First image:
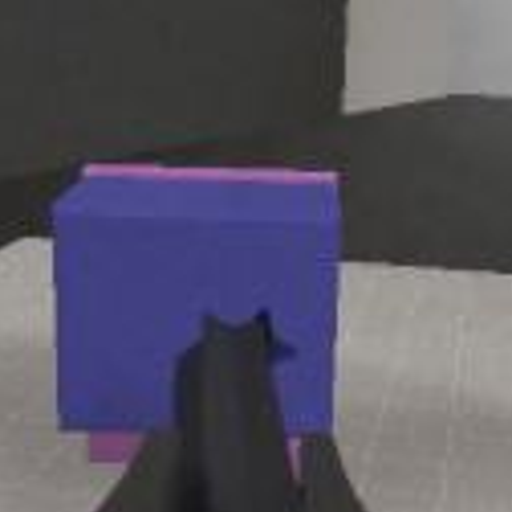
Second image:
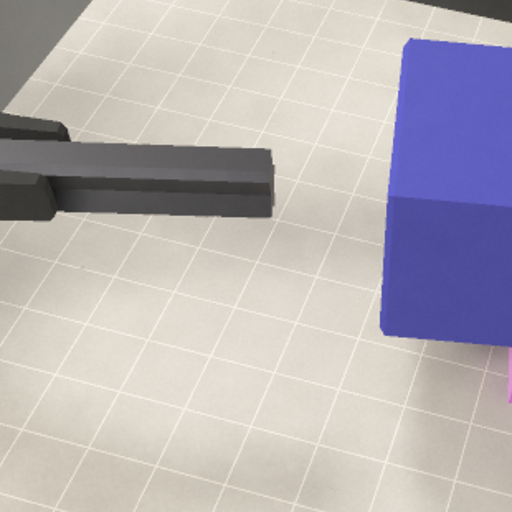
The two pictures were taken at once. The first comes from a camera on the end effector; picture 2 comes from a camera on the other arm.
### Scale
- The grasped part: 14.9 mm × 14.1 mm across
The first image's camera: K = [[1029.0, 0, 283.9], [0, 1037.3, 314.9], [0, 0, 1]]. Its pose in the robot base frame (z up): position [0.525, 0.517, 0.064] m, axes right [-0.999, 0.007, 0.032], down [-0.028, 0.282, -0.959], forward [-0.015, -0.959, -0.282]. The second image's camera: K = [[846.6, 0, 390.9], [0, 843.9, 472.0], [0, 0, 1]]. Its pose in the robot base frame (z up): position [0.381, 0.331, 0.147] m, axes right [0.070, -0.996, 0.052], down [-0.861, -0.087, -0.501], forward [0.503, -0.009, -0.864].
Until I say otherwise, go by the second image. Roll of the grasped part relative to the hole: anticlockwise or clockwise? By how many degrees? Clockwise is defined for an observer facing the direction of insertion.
28° clockwise
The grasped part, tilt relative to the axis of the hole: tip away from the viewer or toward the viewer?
Away
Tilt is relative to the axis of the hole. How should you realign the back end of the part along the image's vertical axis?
Tilt it up
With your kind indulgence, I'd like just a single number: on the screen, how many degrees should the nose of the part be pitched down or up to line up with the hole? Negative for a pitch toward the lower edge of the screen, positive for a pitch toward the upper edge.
-3°
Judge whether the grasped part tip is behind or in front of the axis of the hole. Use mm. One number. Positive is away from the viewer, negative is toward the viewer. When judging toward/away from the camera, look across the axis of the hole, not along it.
-3.2
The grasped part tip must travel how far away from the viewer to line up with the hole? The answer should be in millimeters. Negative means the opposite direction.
+3.2
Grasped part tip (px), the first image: (223,352)
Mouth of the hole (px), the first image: (250,352)
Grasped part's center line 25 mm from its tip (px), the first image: (229,411)
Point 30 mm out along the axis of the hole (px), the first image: (246,413)
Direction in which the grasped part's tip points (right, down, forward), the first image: [-0.09, -0.28, 0.95]
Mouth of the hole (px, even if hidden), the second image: (386,235)
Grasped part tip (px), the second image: (272,184)
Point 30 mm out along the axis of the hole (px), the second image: (258,224)
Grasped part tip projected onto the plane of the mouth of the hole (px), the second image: (389,195)
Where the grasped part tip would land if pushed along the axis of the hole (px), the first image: (231,305)
